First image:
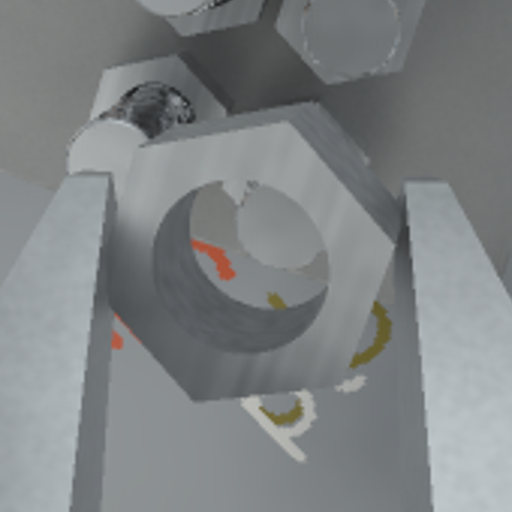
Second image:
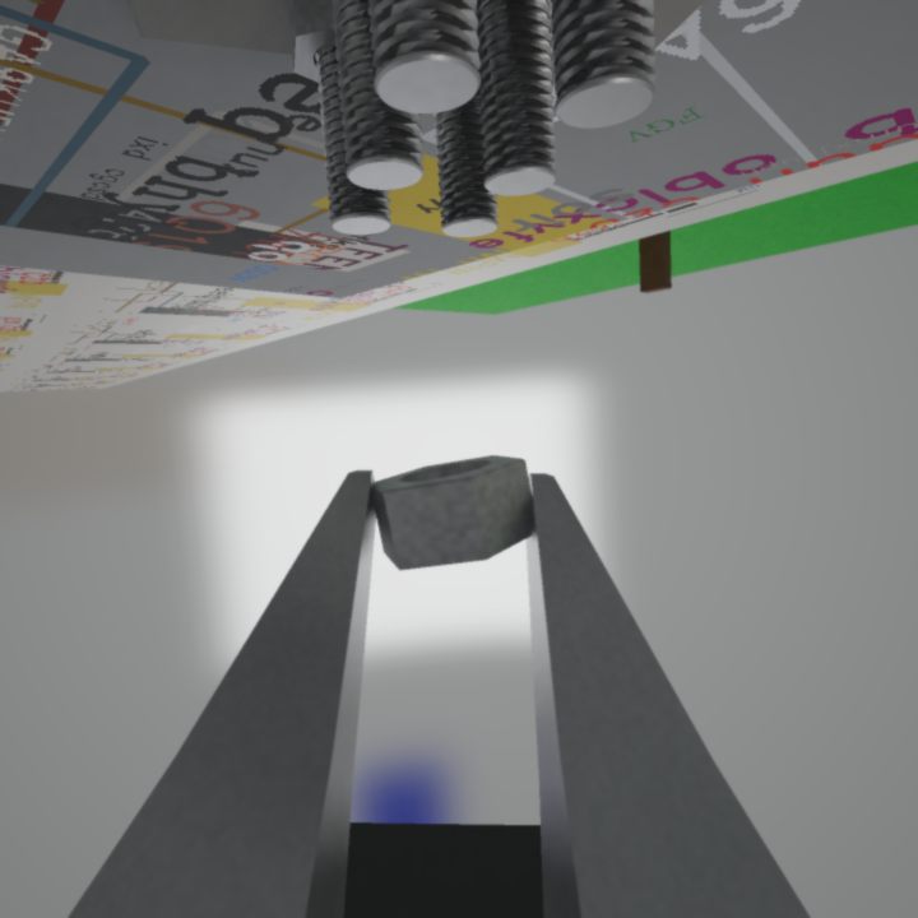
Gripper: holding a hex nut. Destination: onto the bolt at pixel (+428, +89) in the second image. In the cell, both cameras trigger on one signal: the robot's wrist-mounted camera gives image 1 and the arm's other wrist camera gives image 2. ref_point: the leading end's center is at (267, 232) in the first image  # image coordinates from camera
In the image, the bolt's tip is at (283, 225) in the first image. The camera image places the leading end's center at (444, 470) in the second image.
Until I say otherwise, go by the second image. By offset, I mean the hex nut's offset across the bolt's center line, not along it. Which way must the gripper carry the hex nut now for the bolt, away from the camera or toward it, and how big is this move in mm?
Toward the camera, 9 mm.

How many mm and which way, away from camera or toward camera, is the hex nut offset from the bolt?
9 mm away from the camera.

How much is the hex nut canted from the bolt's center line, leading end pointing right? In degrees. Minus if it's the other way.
-7

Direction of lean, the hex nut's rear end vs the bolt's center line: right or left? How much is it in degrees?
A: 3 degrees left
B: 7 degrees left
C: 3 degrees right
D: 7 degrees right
D

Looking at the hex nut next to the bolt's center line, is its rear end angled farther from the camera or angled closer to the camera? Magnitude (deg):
0 degrees

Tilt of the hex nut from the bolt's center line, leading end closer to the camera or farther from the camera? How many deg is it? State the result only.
0 degrees
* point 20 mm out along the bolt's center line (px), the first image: (268, 287)
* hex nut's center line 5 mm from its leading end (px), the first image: (251, 252)
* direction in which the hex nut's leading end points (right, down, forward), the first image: [0.20, -0.18, 0.96]
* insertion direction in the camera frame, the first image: [0.07, -0.19, 0.98]
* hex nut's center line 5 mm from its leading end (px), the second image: (452, 513)
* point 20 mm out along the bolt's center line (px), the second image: (442, 313)
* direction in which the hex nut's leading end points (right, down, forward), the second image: [-0.19, -0.98, -0.11]
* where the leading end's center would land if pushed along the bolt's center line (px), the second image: (422, 135)
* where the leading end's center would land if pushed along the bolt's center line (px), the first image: (295, 135)
